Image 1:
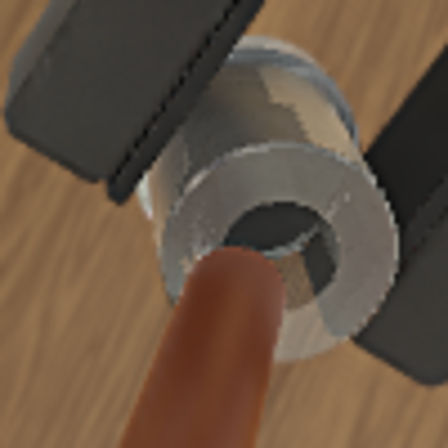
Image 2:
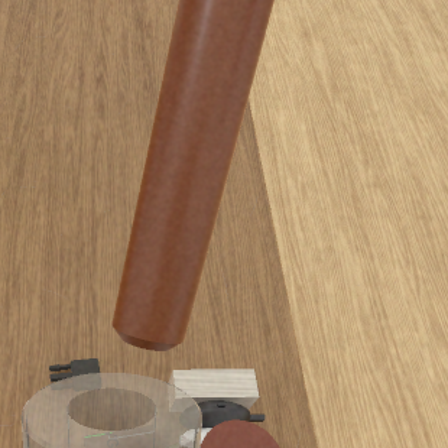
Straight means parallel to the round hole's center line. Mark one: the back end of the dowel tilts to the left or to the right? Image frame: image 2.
right
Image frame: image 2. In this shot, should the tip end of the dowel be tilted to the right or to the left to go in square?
It should be tilted to the right.
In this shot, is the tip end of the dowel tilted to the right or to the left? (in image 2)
It's tilted to the left.
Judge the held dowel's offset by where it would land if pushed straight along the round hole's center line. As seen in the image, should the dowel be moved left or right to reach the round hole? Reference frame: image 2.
Left
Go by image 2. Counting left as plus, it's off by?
-3.7 mm
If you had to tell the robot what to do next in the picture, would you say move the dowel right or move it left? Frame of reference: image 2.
I'd say move it left.
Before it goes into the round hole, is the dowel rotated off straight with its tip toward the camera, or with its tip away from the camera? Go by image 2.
It's rotated with its tip toward the camera.
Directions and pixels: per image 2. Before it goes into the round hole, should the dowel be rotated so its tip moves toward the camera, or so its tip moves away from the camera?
It should be rotated so its tip moves away from the camera.
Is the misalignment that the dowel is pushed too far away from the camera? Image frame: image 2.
Yes
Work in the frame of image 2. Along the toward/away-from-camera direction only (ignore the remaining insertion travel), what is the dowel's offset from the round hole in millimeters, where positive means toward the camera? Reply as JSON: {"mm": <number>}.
{"mm": -2.5}
